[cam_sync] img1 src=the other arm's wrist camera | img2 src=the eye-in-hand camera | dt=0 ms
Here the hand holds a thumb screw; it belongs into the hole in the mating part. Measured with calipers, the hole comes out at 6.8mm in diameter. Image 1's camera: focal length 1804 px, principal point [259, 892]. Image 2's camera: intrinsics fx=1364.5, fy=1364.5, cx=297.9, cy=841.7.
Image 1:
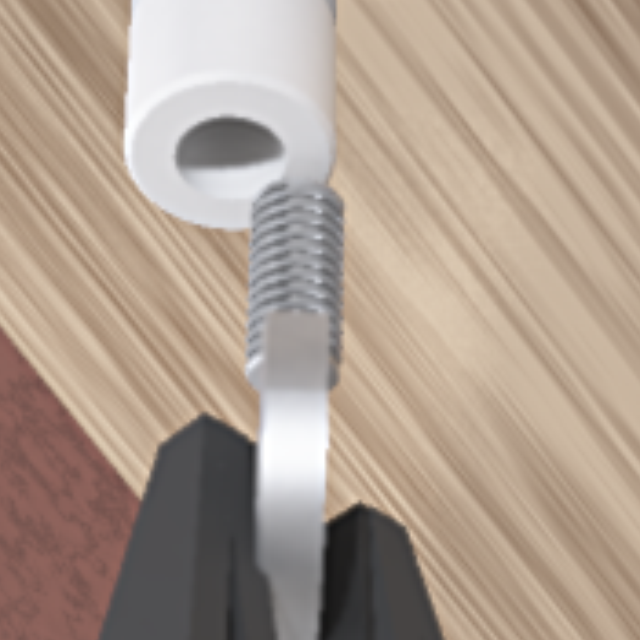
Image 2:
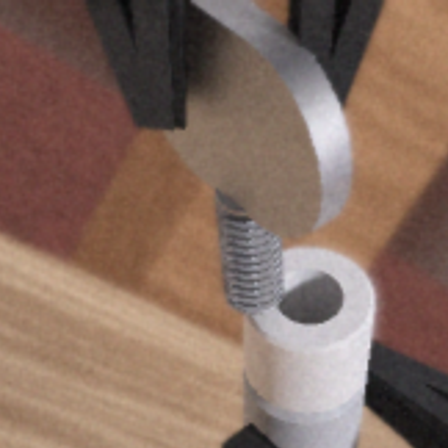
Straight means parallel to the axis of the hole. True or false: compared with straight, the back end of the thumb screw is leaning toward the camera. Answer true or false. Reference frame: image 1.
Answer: false

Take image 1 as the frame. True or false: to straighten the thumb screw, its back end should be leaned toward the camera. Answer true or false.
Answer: true

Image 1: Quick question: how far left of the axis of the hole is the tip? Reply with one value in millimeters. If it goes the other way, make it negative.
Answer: -4.2

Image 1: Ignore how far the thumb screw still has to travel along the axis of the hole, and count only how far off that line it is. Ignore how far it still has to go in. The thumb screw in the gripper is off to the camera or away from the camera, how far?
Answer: Away from the camera, 3.3 mm.

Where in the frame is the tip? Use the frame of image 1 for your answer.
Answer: [297, 205]

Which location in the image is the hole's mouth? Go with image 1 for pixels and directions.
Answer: [230, 159]

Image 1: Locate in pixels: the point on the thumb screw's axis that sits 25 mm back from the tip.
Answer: [287, 577]

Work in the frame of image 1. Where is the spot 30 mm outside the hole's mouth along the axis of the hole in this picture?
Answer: [218, 594]

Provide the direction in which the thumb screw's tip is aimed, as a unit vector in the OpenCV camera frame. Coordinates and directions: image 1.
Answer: [0.03, -0.97, 0.26]

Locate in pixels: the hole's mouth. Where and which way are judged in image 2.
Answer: [309, 296]

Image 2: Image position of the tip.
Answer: [254, 294]

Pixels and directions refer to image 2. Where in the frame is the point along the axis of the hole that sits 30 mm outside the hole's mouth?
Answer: [324, 15]

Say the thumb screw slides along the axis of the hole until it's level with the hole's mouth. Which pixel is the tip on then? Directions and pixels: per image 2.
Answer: [254, 297]

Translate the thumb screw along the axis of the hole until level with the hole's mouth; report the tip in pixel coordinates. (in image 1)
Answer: [298, 199]
